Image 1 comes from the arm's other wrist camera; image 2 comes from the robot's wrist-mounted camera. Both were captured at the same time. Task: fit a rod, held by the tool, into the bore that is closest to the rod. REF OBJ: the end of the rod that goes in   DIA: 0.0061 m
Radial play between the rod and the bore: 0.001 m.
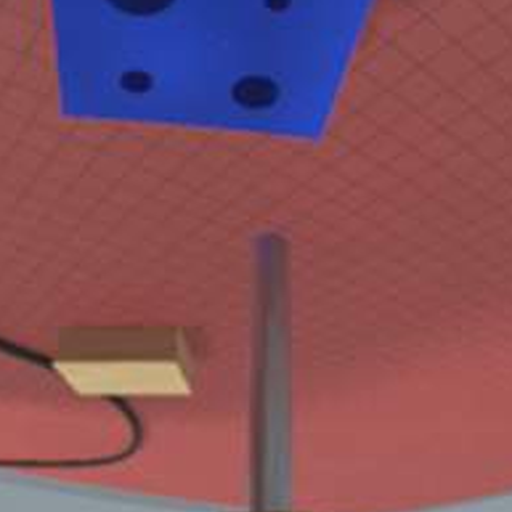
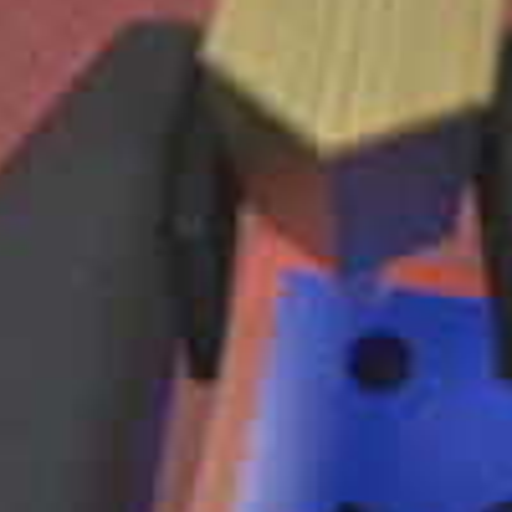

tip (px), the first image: [270, 240]
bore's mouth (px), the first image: [255, 93]
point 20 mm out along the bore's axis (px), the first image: [253, 189]
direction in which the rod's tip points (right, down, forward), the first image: [0.00, -0.93, 0.38]
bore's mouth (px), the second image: [378, 362]
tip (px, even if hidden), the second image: [358, 284]
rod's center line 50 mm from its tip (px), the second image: [358, 129]
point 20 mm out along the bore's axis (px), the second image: [382, 342]
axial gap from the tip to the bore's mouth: 26 mm
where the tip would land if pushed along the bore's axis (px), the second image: [358, 319]
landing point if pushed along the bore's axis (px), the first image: [270, 115]
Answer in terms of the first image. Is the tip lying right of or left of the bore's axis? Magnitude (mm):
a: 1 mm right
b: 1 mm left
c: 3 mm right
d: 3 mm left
c
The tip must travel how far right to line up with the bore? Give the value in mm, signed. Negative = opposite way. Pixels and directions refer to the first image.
-3
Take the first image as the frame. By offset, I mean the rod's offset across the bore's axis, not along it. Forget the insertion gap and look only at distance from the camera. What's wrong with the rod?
Too far from the camera.
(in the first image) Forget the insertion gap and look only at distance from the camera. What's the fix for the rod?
Move it toward the camera.
